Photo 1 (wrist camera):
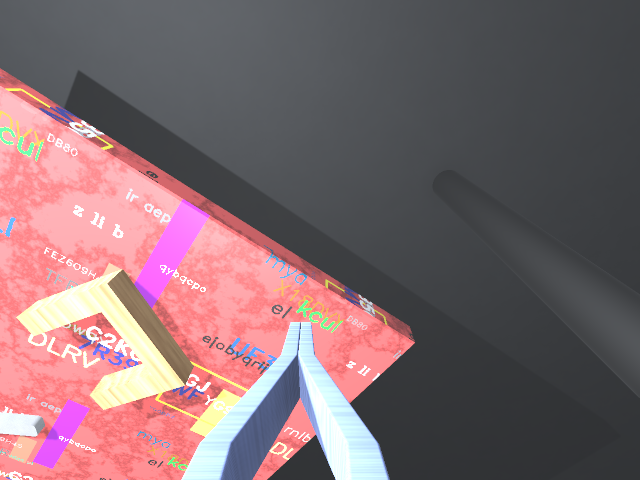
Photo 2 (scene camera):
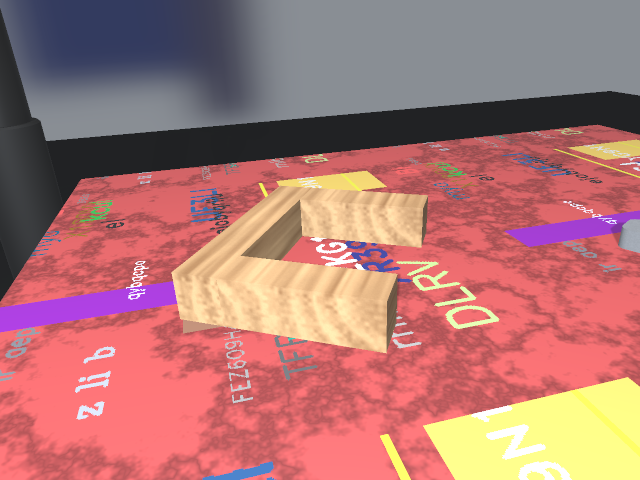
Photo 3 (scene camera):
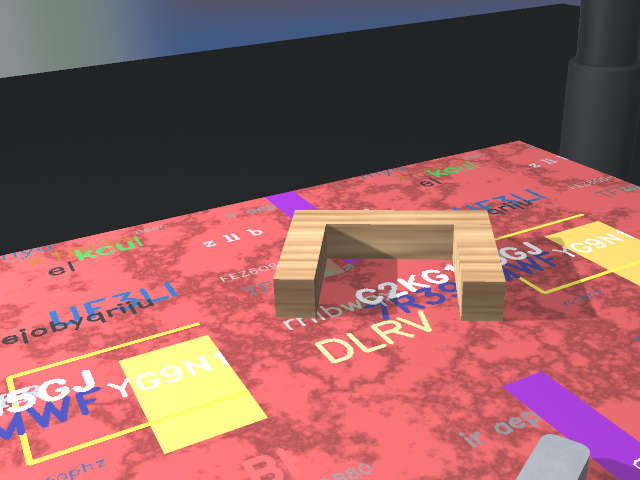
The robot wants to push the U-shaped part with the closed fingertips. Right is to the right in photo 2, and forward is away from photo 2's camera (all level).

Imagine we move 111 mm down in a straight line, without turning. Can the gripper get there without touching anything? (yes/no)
yes
